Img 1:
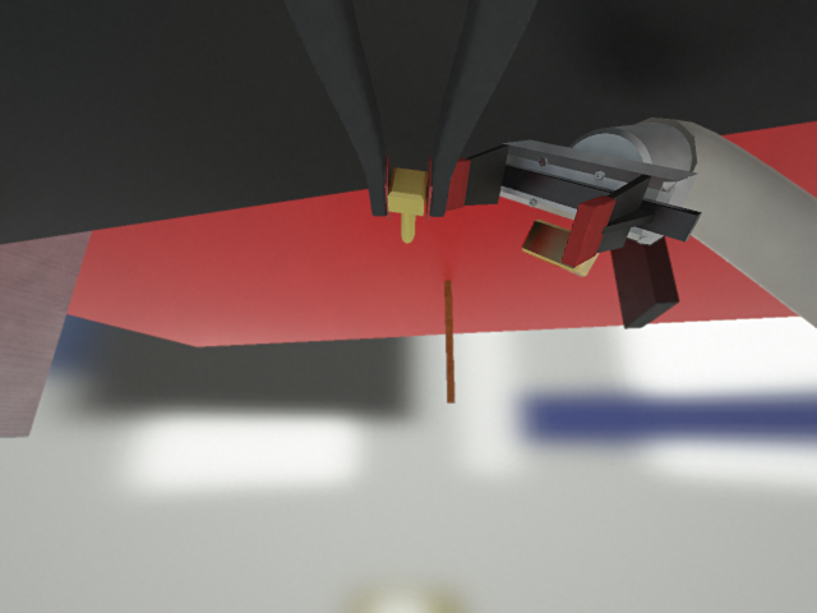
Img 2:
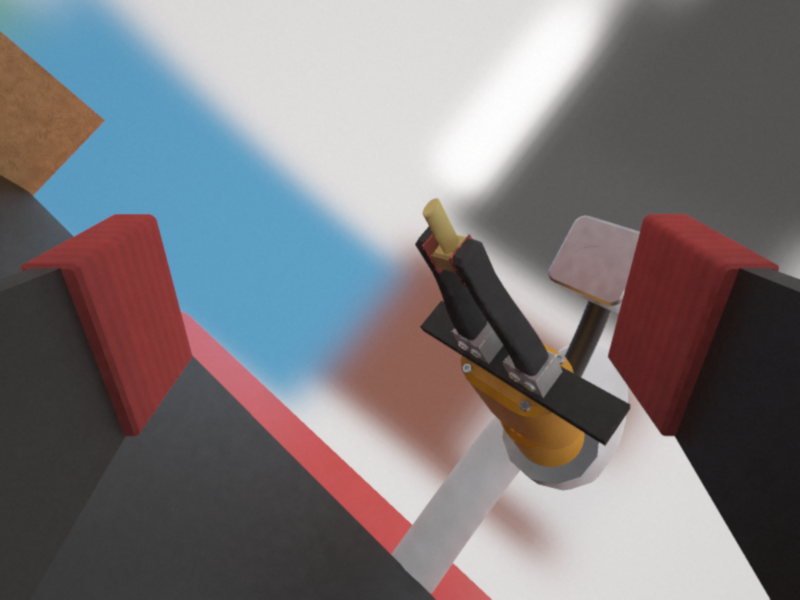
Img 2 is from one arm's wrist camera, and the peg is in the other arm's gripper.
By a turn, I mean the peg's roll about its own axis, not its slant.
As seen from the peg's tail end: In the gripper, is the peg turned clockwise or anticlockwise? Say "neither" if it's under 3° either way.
clockwise
